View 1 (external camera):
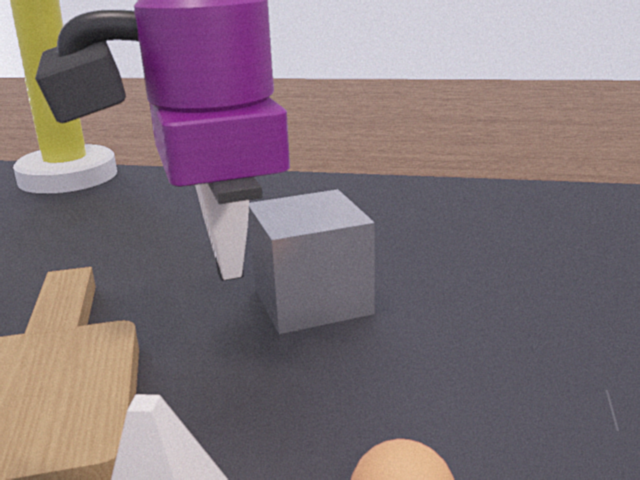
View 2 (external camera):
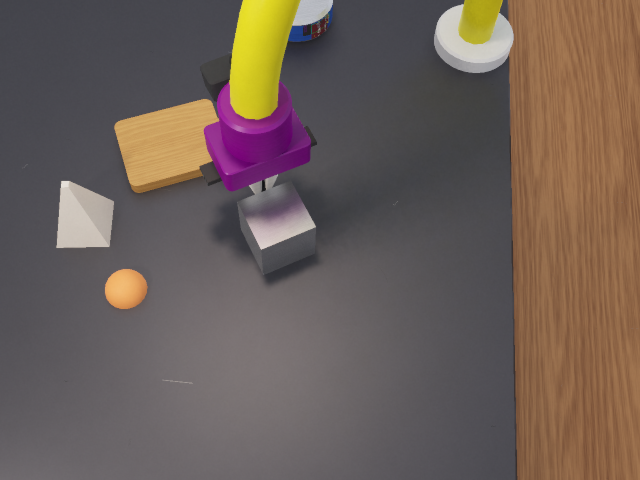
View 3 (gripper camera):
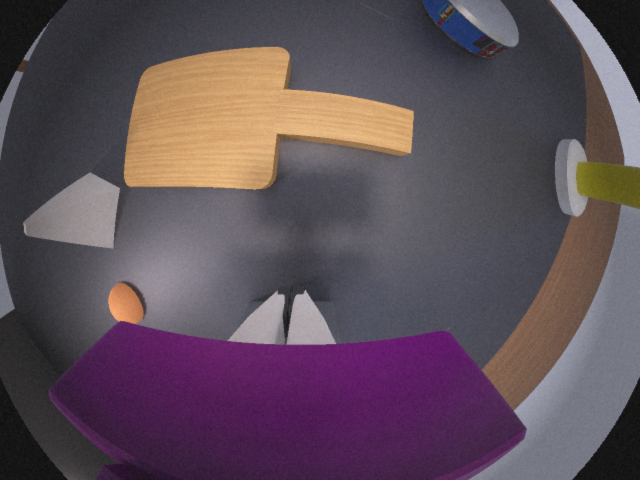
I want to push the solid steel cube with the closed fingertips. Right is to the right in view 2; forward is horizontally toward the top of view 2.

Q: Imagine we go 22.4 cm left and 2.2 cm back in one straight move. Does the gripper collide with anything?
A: Yes
